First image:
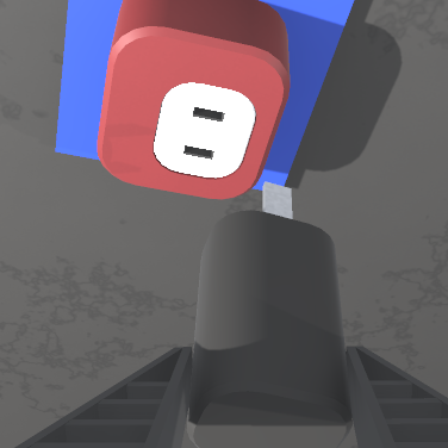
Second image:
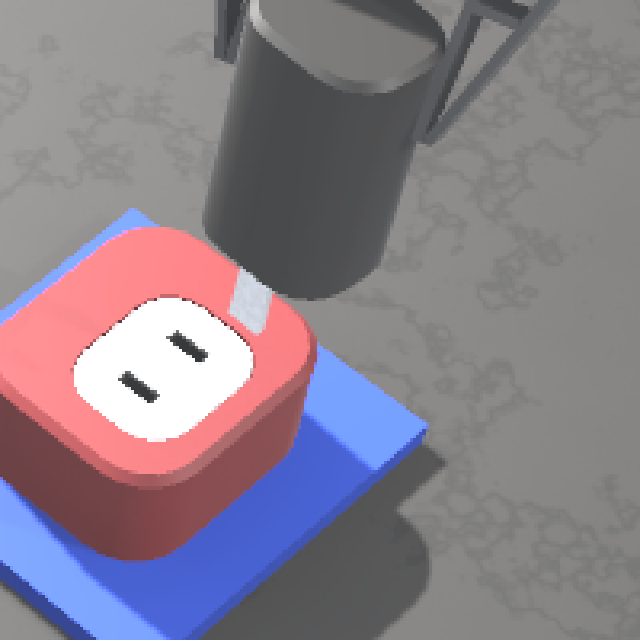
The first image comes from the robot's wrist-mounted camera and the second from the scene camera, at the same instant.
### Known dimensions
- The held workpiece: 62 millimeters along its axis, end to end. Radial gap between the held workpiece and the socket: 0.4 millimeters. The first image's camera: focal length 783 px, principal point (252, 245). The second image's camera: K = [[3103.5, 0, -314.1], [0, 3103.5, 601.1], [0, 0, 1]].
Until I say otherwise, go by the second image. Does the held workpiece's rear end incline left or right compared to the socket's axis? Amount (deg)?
1° right
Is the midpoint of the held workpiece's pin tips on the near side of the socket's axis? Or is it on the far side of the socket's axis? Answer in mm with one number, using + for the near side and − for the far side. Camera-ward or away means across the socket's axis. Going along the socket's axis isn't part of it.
4.6
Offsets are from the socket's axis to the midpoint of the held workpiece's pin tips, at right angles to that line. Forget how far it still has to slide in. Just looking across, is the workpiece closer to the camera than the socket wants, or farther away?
closer
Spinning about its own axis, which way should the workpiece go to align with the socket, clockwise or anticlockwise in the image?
It should go anticlockwise.
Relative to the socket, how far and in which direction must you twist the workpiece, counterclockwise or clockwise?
Twist it 5° counterclockwise.
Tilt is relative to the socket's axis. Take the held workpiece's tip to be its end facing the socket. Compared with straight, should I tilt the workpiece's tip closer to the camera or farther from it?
Farther from the camera.
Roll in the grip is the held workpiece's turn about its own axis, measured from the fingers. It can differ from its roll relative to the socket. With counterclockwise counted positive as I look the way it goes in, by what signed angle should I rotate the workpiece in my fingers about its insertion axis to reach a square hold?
20°
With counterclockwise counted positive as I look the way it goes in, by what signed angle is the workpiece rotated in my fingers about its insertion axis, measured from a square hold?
-20°
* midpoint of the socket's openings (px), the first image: (203, 133)
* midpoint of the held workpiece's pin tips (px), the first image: (267, 206)
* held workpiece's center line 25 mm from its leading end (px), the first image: (268, 283)
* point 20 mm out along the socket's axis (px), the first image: (199, 187)
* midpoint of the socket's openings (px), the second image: (163, 366)
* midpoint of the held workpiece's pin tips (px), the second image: (272, 305)
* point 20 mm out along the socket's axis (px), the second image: (178, 292)
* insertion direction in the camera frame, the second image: [0.00, 0.55, 0.83]
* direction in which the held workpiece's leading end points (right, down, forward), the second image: [-0.03, 0.61, 0.79]
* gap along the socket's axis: 26.9 mm
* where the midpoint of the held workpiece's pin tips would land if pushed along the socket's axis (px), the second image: (248, 406)
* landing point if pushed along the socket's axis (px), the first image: (266, 133)
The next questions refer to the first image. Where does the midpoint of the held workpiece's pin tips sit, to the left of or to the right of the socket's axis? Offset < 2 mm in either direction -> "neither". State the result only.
right
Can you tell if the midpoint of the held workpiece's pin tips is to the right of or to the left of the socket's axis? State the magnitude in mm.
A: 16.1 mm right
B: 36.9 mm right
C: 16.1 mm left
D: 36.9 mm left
A
